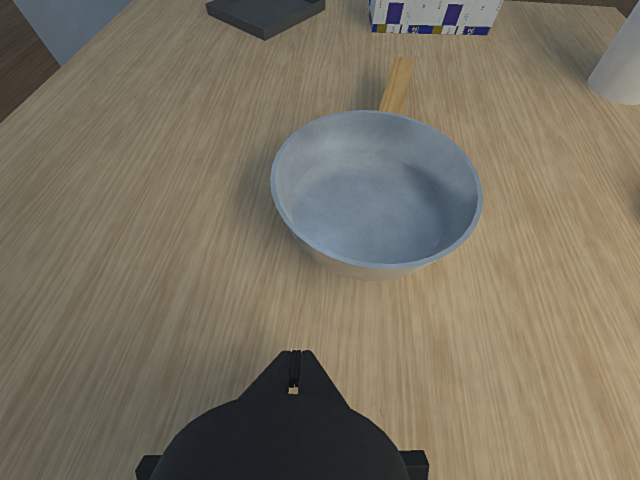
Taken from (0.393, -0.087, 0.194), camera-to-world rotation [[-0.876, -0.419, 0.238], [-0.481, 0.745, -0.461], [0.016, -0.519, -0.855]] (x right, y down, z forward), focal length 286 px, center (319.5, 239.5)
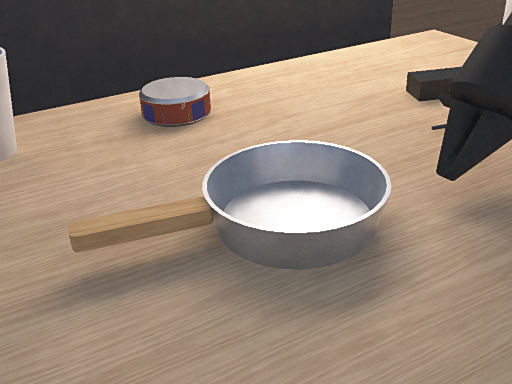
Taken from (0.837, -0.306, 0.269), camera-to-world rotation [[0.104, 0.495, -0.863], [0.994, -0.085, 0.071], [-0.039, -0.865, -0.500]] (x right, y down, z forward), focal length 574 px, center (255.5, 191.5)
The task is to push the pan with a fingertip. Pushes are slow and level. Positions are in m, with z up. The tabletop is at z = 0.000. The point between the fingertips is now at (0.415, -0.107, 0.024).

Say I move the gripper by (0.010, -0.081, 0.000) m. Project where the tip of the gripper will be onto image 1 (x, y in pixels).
(344, 240)

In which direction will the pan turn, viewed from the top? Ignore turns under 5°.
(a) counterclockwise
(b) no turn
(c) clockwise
b

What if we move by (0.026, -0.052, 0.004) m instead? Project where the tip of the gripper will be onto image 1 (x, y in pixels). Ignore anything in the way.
(303, 258)
